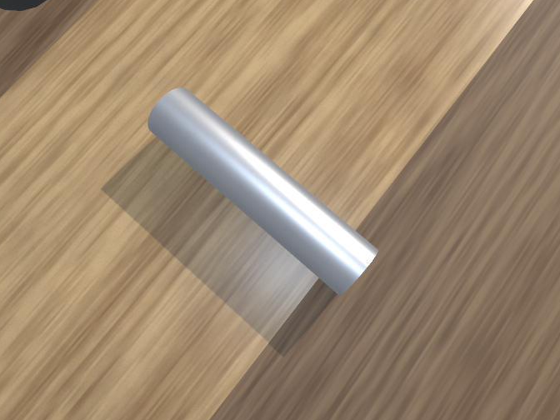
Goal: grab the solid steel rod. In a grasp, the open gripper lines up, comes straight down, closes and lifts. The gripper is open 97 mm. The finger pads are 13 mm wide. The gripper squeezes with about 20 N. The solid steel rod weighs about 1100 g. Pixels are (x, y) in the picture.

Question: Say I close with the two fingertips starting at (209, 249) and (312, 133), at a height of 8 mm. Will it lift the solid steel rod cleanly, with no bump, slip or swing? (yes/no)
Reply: yes
